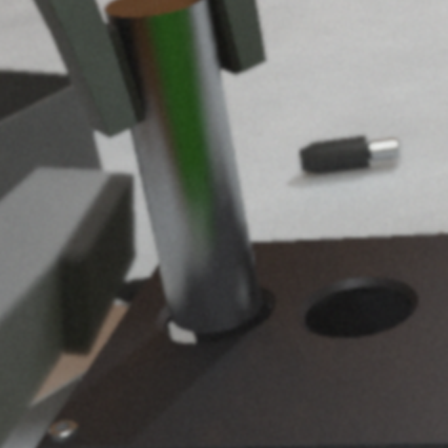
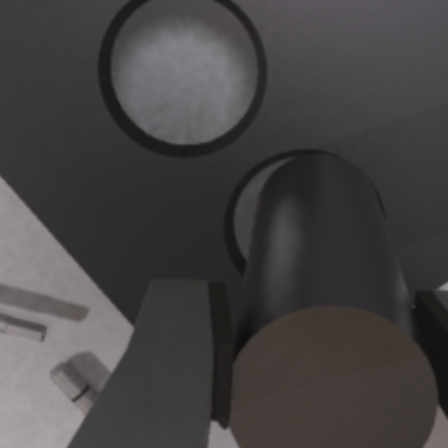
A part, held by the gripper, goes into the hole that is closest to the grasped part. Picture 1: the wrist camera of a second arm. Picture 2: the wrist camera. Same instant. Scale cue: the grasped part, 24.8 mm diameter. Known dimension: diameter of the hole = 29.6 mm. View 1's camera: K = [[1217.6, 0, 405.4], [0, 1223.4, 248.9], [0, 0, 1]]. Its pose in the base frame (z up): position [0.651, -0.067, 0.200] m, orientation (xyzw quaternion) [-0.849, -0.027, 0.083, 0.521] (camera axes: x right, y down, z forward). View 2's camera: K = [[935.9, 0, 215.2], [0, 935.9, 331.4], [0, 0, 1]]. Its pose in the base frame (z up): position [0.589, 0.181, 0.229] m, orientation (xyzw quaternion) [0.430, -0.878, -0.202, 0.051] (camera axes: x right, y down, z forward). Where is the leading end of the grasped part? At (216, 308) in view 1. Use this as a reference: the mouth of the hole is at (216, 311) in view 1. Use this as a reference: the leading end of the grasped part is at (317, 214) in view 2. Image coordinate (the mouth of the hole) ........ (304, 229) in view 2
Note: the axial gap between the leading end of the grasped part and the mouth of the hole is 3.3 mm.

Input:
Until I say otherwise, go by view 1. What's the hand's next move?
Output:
Shift the part 4.8 mm away from the camera. Then slide it straight in.
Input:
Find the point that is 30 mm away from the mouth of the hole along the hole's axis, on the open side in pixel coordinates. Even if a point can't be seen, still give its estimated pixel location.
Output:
(196, 212)
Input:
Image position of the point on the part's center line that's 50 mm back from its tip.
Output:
(182, 138)
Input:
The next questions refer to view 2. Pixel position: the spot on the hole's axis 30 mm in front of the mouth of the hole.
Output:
(304, 279)
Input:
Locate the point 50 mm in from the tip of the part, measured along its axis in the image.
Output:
(323, 300)
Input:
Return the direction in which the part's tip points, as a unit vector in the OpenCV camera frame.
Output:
[0.08, -0.38, 0.92]
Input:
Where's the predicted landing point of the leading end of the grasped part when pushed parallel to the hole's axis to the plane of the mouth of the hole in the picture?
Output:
(316, 210)
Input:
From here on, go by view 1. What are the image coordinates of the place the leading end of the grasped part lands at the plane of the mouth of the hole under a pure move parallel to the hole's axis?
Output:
(218, 319)
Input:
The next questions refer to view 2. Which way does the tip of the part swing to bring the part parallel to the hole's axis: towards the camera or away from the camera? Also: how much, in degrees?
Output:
Towards, 1 degree
